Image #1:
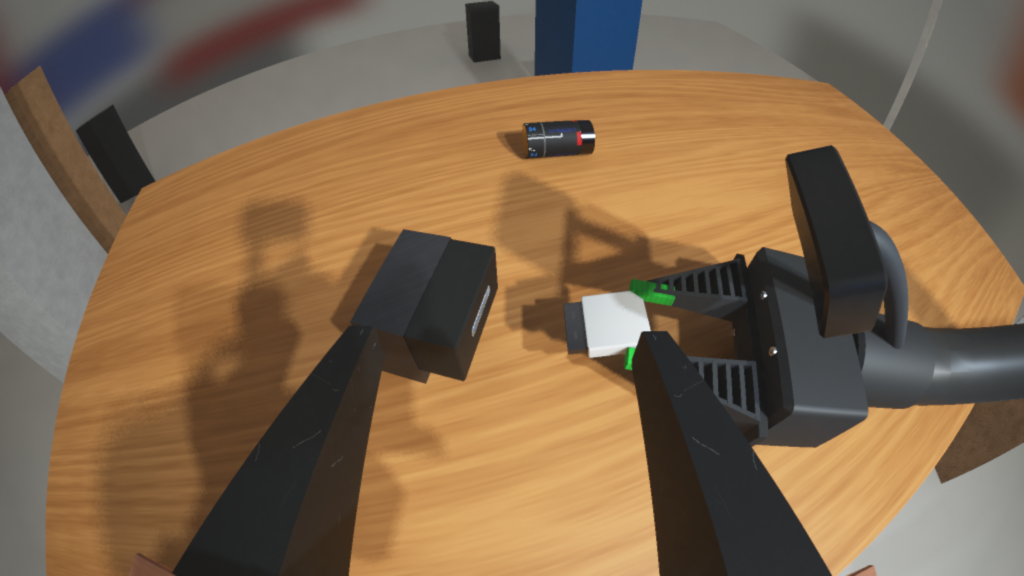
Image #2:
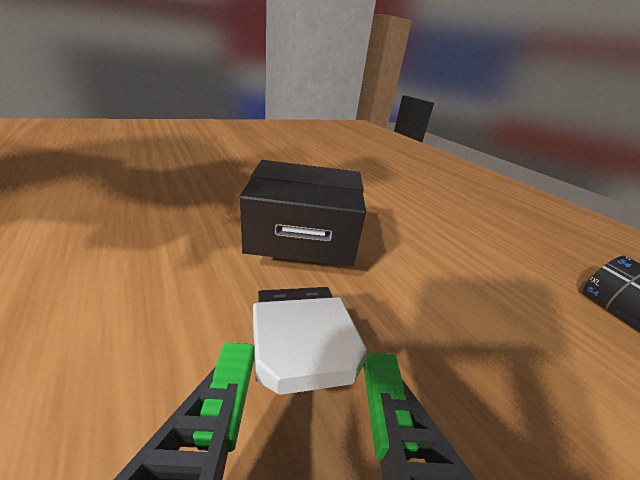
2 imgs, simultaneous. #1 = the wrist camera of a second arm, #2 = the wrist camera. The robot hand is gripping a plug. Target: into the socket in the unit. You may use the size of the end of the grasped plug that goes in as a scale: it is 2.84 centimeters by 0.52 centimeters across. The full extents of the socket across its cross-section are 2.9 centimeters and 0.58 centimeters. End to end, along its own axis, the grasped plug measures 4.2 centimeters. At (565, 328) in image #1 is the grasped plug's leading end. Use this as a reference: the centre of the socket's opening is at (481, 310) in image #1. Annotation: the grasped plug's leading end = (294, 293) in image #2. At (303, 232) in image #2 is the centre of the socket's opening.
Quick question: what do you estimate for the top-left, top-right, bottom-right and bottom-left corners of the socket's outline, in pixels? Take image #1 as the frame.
(488, 285), (489, 292), (473, 336), (471, 330)
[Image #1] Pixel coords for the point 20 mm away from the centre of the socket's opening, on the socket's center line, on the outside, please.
(518, 318)
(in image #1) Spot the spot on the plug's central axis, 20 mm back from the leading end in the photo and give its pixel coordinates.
(604, 324)
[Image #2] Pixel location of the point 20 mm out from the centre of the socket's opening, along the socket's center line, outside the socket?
(299, 255)
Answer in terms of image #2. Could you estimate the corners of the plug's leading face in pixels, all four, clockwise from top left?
(257, 290), (328, 286), (327, 296), (257, 301)
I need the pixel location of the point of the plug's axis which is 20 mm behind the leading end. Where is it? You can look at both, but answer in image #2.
(303, 327)
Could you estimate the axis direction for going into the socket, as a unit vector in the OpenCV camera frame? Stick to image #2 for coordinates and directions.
[0.04, -0.55, 0.84]
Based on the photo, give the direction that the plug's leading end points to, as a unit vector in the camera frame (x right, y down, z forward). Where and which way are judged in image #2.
[-0.23, -0.41, 0.88]
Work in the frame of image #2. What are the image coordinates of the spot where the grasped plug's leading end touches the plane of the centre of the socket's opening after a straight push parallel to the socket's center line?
(304, 234)
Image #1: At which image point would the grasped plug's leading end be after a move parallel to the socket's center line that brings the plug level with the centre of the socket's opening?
(481, 310)
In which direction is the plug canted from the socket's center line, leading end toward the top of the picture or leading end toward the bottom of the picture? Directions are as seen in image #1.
down
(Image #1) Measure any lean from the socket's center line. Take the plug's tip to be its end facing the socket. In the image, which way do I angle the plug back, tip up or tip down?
Tip up
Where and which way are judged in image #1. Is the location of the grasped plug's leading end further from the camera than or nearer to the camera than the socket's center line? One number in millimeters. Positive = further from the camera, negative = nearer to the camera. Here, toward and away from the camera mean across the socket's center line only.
1.0
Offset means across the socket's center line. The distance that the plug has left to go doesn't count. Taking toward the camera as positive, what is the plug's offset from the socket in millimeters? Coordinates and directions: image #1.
-1.0 mm
